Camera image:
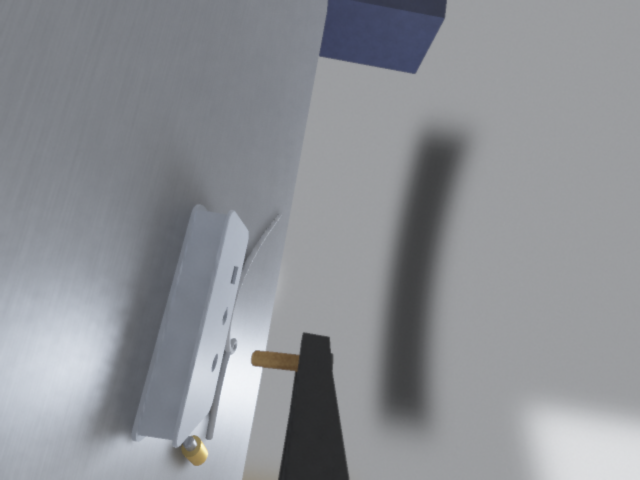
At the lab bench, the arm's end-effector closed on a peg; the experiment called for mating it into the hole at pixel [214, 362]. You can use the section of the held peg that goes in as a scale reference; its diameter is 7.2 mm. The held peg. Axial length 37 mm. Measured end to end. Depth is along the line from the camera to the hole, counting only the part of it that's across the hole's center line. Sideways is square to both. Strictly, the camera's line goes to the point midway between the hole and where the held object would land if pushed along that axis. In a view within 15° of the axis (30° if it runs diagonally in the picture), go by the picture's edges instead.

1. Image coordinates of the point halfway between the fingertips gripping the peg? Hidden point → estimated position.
(312, 354)
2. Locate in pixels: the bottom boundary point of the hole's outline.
(212, 372)
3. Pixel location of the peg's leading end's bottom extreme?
(250, 363)
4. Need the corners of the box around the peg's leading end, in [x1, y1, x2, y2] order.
[250, 352, 253, 363]
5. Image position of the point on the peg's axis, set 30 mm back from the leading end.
(316, 365)
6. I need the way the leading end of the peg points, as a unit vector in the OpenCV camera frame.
[-0.99, -0.10, 0.02]
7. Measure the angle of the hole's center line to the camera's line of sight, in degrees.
77°
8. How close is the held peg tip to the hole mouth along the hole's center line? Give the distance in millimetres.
18.1 mm
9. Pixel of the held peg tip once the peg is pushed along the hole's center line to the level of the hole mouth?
(212, 351)
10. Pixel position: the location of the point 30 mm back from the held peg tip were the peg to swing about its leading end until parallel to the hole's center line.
(315, 367)
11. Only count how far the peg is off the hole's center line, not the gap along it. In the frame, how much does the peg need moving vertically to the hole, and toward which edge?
4.6 mm, toward the bottom edge
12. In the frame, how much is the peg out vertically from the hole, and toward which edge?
4.6 mm, toward the top edge
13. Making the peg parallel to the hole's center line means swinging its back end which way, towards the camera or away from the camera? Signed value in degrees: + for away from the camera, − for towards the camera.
4
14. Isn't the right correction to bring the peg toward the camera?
No
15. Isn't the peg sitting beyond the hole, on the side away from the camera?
No
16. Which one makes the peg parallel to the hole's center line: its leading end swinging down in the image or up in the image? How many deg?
up, 2°
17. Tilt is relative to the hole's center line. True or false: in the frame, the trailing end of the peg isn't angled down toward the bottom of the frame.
True
